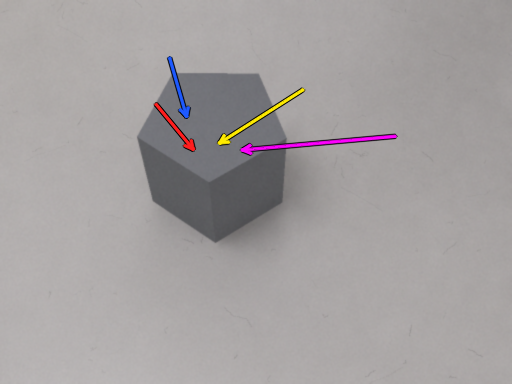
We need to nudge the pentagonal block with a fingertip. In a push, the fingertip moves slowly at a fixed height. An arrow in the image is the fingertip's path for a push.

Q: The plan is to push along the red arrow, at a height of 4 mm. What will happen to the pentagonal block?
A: It slides along with almost no turn.
